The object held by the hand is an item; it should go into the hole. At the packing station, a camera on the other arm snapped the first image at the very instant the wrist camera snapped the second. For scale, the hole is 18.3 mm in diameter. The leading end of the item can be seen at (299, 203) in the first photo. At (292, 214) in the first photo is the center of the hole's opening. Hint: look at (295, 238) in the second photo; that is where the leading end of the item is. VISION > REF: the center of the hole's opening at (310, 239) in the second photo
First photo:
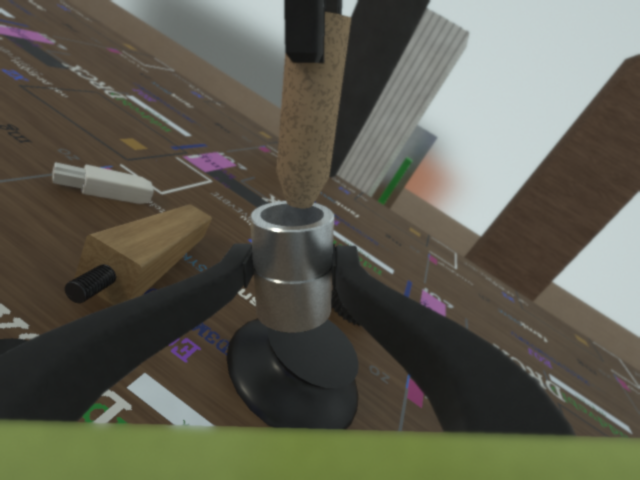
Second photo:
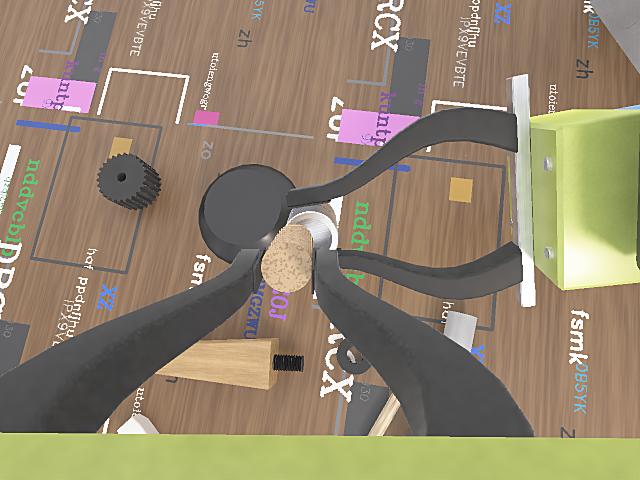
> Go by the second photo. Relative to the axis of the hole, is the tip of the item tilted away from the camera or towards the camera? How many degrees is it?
6.5 degrees away

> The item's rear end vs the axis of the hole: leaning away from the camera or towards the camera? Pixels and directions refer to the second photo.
towards
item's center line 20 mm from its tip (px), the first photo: (306, 135)
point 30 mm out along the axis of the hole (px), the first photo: (290, 103)
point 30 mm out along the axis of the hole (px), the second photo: (308, 263)
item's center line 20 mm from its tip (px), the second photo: (292, 248)
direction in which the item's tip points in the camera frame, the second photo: [-0.01, -0.18, 0.98]
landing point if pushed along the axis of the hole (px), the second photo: (295, 238)
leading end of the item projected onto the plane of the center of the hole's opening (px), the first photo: (299, 206)

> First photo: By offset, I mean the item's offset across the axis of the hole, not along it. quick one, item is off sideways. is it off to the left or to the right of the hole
to the right
